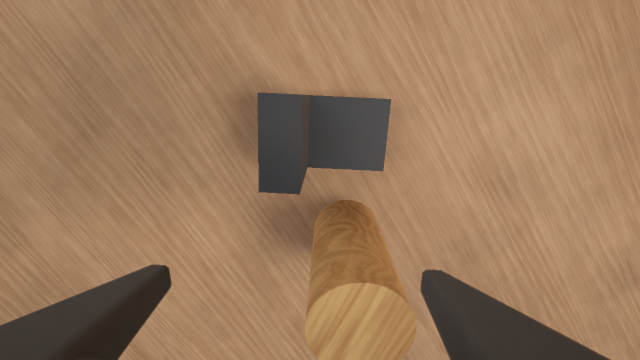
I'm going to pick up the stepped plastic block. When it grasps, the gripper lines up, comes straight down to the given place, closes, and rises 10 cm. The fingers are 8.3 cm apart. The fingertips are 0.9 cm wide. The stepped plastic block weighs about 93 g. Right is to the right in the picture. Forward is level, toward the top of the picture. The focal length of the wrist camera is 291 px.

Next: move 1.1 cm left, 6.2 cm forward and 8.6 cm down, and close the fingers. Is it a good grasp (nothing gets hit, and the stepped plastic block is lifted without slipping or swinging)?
Yes
